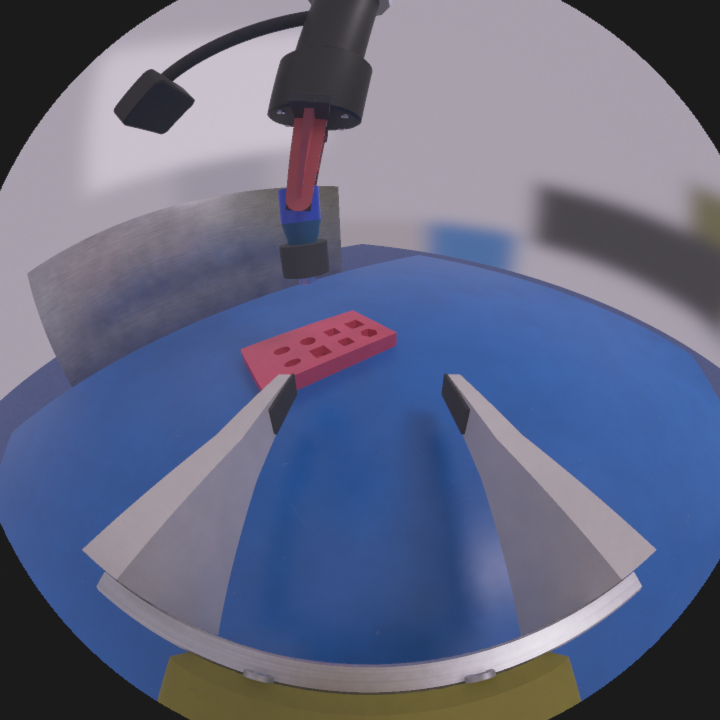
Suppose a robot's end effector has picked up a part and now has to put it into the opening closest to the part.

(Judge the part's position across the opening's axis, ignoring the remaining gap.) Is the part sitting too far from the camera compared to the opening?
Yes

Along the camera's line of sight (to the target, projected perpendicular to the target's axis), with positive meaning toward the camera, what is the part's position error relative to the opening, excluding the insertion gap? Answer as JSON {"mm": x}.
{"mm": -3}

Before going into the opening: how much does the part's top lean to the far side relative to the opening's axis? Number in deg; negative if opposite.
0

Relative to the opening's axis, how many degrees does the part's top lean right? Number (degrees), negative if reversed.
-1

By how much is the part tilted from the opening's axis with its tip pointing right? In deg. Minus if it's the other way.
1

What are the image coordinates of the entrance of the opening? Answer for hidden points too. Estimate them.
[307, 340]

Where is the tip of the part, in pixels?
[307, 282]

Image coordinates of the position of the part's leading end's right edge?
[315, 280]

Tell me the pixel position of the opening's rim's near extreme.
[308, 344]

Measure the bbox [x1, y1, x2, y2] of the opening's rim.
[300, 337, 315, 344]

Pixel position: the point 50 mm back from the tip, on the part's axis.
[300, 215]

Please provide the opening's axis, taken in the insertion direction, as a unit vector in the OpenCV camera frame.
[0.02, 0.84, 0.55]

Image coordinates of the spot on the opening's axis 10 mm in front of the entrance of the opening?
[306, 330]

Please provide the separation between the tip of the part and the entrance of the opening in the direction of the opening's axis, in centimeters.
4.8 cm

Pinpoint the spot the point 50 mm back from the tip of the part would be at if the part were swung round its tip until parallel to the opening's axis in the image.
[301, 215]

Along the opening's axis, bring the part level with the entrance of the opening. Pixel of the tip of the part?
[314, 338]

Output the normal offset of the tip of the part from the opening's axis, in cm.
0.7 cm
